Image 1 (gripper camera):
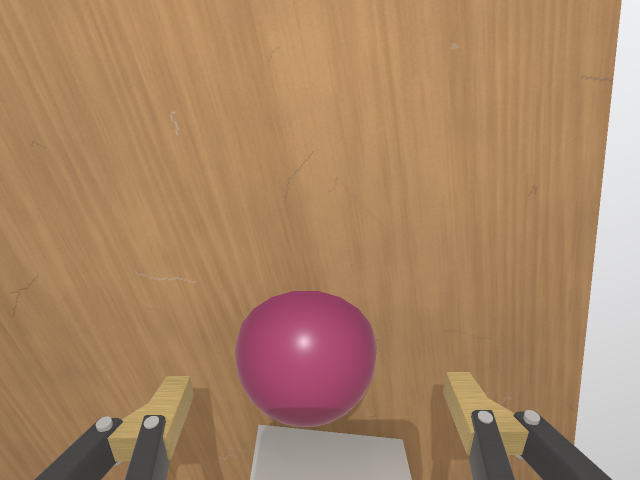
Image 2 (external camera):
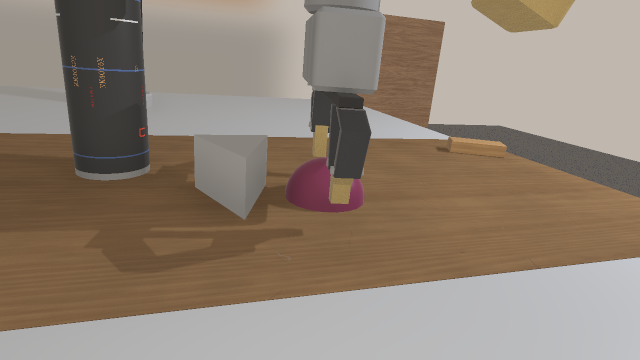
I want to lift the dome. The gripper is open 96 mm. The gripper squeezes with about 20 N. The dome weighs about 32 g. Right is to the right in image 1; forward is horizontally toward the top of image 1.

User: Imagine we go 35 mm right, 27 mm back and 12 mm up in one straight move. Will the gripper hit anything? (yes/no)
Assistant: no
